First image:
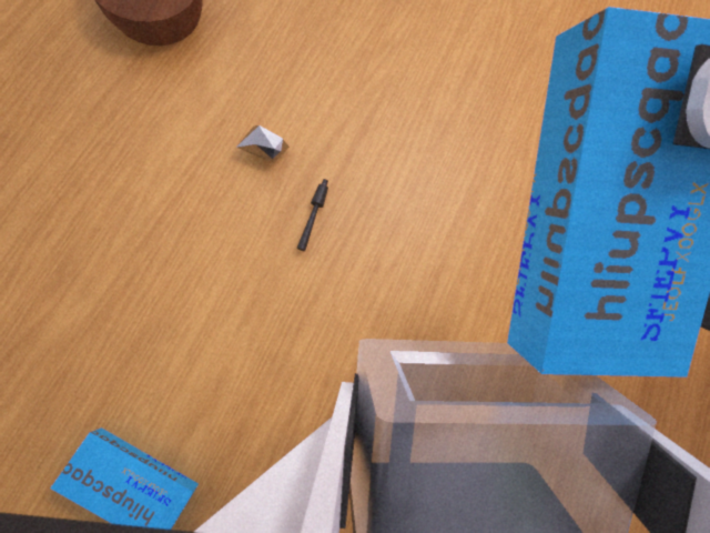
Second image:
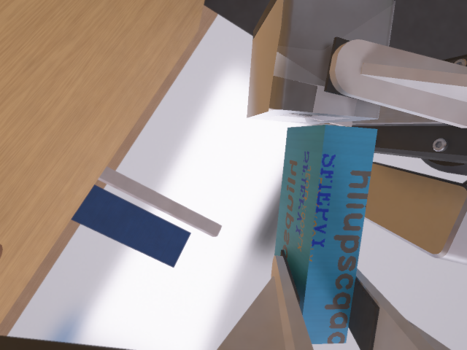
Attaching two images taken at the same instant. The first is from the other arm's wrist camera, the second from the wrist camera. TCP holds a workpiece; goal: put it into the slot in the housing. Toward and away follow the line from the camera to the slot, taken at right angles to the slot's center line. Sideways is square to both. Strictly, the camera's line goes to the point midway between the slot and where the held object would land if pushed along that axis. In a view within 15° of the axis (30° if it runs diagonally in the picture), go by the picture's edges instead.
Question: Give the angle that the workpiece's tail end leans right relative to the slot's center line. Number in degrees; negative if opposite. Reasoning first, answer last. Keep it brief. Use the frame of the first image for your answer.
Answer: Leading end at (591, 359)
50 mm back along its center line: (646, 95)
If it were straight, that would be at (647, 95)
The difference has a component of 0.6 px left
At about 6.8 px/mm, that's 0.6 / 6.8 = 0.1 mm
Its tail end leans asin(0.1 / 50) = 0° that way
Answer: 0

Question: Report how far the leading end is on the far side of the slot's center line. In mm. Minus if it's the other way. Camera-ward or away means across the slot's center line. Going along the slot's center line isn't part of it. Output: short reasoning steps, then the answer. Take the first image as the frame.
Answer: The first image: leading end at (591, 359), slot at (485, 374)
The second image: leading end at (325, 128), slot at (299, 118)
Let g be the gap along the axis, d the offset away from the first image's camera, and s the offset to the right in the first image
s ≈ 18.2 mm
In the first image it looks 7.5 mm out along the axis: 0.91 g + 0.41 d - 0.05 s = 7.5
In the second image it looks 7.7 mm across the axis (right is positive): -0.6 d + 0.8 s = 7.7
Solving: g = 4.1 mm, d = 11.4 mm
Answer: 11.4

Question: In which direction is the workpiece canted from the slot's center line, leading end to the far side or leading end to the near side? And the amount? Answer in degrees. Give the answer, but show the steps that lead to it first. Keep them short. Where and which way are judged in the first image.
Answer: Leading end at (591, 359)
50 mm back along its center line: (646, 95)
If it were straight, that would be at (647, 95)
The difference has a component of 0.0 px to the far side
At about 1.45 px/mm, that's 0.0 / 1.45 = 0.0 mm
Its tail end leans asin(0.0 / 50) = 0° that way
Answer: 0 degrees

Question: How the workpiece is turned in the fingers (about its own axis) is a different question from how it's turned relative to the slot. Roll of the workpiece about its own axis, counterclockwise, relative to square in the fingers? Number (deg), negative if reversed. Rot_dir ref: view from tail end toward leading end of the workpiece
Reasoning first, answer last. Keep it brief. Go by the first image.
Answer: Across its leading end, its midline runs from (522, 357) to (657, 360)
Square in the fingers, that would run from (530, 363) to (646, 355)
So it's rolled about 10° clockwise
Answer: -10
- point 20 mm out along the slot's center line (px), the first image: (500, 277)
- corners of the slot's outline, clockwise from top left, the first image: (399, 354), (539, 358), (586, 398), (417, 395)
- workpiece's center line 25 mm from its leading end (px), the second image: (315, 208)
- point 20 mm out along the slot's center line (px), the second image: (294, 171)
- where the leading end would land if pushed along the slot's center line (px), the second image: (326, 114)
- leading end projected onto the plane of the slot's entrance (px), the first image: (587, 377)
